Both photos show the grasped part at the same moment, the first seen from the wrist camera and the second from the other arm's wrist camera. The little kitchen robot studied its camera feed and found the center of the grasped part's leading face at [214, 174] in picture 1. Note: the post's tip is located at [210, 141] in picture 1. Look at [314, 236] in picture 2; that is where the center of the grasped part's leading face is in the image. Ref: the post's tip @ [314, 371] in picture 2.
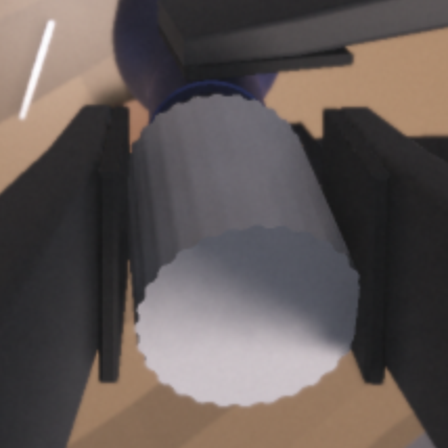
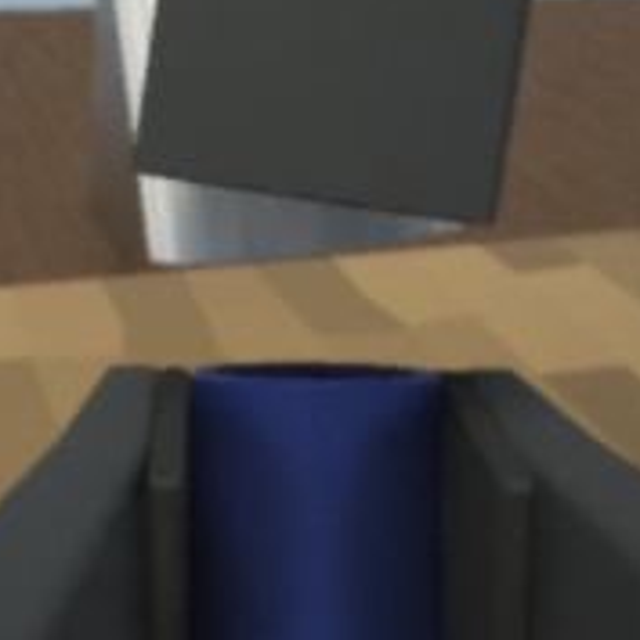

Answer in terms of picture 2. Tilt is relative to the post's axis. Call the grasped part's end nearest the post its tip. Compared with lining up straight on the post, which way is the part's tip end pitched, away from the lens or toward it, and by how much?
Away from the lens, 6°

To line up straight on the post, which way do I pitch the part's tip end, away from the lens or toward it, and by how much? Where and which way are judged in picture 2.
Toward the lens, 6°

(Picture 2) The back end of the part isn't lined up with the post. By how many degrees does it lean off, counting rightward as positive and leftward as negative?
-8°

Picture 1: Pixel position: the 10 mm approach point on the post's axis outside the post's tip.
[214, 175]

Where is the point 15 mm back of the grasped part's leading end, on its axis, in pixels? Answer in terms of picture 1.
[234, 254]

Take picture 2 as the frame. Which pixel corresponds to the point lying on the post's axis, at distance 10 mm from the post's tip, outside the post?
[314, 230]

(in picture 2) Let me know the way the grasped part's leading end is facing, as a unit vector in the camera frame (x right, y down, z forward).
[0.13, 0.99, 0.04]

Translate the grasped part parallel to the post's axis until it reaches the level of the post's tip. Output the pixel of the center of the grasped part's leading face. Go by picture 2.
[314, 371]

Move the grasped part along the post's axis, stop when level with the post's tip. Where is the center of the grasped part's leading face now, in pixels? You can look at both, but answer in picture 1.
[210, 141]

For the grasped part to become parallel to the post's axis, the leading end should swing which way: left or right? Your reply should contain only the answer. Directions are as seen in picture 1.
right

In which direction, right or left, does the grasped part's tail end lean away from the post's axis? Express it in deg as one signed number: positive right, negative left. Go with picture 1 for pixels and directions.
5
